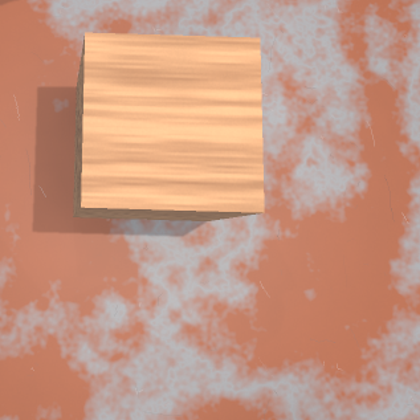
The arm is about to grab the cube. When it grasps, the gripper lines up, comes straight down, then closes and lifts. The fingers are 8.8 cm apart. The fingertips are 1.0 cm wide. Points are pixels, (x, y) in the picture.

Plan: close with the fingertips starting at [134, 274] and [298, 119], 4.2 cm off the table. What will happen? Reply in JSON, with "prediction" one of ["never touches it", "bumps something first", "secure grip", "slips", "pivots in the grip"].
{"prediction": "slips"}
